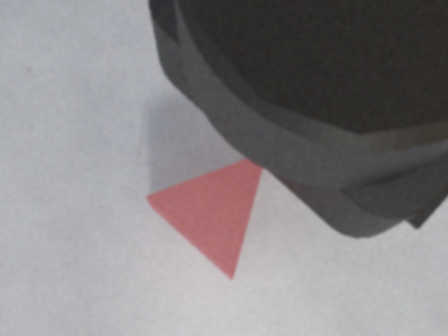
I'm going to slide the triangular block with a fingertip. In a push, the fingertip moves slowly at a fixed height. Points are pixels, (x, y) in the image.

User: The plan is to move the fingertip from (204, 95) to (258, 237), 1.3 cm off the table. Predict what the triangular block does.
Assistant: It slides, and turns clockwise by about 65° (seen from above).

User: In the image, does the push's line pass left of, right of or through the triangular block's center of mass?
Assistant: Right of it

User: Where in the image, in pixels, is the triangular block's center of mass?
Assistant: (215, 212)

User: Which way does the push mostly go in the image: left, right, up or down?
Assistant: down
